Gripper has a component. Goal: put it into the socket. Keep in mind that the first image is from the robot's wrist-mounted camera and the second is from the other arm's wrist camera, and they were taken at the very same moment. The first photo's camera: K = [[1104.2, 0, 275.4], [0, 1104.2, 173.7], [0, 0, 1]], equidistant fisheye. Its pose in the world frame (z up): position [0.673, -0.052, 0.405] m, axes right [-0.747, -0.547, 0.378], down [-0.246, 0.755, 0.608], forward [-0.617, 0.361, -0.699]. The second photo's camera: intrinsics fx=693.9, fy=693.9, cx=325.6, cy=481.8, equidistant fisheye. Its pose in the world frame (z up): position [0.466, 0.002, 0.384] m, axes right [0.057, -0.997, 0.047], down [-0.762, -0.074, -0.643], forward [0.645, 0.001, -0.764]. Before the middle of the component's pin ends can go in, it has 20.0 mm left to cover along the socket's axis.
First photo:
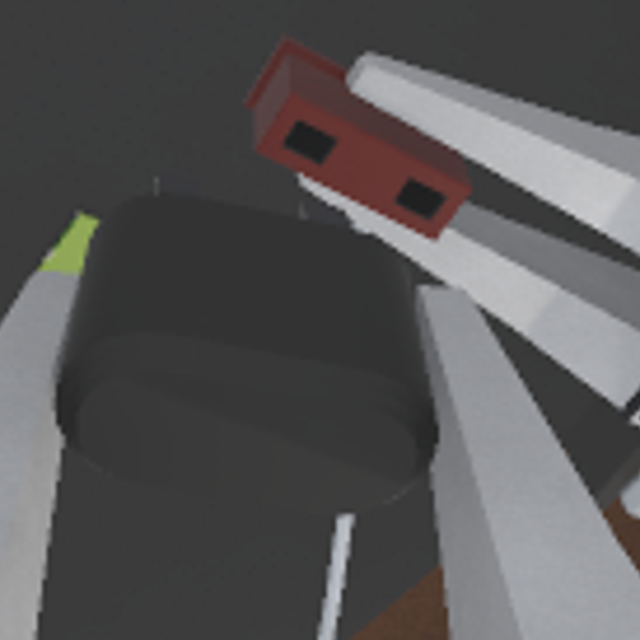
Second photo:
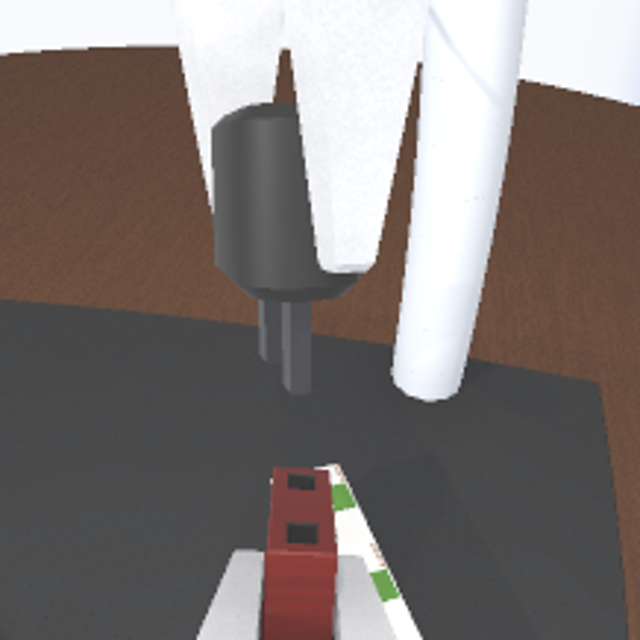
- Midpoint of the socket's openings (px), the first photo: [366, 171]
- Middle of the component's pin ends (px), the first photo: [249, 198]
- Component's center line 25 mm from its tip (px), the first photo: [249, 298]
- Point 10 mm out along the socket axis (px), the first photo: [371, 198]
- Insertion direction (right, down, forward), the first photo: [-0.01, -0.44, 0.90]
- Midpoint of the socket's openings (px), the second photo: [302, 505]
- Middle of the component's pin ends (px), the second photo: [283, 373]
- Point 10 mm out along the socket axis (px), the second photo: [305, 456]
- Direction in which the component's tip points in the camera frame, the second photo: [-0.01, 0.90, 0.45]
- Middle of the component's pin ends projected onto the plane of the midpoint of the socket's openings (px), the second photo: [279, 464]
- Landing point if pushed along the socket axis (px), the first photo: [250, 142]

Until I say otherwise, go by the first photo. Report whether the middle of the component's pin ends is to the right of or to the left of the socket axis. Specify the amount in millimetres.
Left, 19 mm

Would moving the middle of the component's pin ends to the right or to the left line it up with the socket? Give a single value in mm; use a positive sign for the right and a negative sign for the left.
19

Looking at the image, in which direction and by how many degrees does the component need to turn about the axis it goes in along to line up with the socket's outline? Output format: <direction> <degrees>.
clockwise 15

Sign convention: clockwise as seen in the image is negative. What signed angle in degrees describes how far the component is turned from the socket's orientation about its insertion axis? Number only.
15

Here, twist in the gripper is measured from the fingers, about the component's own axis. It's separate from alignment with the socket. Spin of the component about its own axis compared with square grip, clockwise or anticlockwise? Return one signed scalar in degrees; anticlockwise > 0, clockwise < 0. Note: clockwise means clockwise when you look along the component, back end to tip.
-11

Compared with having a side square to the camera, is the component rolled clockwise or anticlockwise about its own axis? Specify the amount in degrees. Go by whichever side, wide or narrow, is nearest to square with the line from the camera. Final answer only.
Clockwise, 13 degrees

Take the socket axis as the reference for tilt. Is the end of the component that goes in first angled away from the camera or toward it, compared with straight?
toward

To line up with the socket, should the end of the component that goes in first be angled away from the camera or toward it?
away

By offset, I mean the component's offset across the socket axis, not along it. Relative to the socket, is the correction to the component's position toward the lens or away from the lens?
Away from the lens

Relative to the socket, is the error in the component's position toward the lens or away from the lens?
Toward the lens

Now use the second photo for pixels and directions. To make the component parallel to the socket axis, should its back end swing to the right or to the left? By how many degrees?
Right, 4 degrees

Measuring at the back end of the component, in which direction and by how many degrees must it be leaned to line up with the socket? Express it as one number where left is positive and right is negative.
-4°
